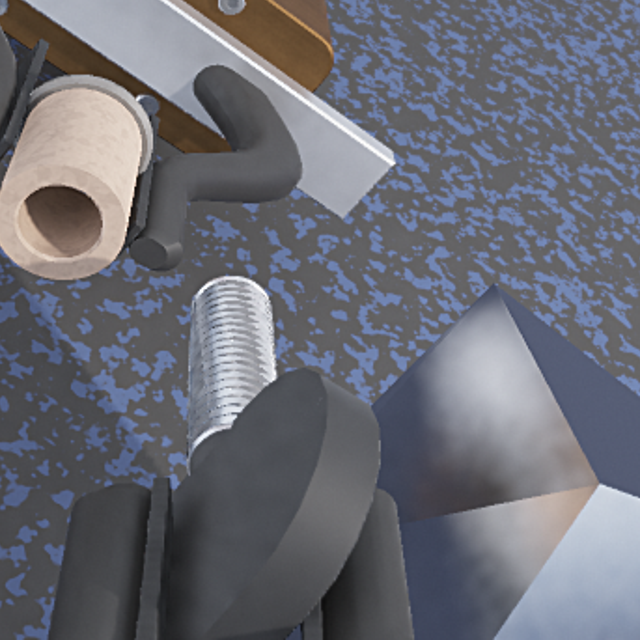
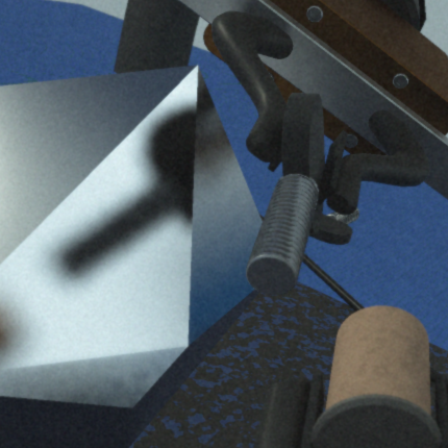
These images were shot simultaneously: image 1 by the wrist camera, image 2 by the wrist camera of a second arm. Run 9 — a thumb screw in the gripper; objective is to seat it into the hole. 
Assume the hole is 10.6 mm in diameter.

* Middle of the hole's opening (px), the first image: (59, 223)
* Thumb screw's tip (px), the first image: (231, 309)
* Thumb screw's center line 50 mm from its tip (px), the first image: (238, 604)
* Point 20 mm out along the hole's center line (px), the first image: (34, 315)
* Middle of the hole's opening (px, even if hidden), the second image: (382, 343)
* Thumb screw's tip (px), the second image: (271, 276)
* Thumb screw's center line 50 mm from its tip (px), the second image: (309, 149)
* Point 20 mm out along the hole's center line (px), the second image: (386, 280)
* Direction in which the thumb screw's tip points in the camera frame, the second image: [-0.03, 0.54, -0.84]
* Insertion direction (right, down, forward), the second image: [-0.01, 0.47, -0.89]
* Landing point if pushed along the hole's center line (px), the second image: (261, 306)
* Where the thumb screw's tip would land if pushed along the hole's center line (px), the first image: (232, 268)

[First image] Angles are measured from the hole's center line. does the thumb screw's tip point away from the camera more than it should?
yes

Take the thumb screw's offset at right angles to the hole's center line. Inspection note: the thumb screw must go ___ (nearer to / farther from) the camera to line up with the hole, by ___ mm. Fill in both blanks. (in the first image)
Nearer to, 2.9 mm

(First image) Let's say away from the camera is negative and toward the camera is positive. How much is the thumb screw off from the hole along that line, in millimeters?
-2.9 mm

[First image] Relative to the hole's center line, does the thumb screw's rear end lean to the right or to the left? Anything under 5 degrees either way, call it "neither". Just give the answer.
neither

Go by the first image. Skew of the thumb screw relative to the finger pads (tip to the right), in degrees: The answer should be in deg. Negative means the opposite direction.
-2

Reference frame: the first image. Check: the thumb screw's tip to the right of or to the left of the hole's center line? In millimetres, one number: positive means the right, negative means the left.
22.4

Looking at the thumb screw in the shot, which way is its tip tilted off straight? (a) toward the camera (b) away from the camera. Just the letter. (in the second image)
b

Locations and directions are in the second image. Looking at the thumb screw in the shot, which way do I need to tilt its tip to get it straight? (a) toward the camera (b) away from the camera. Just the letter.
a
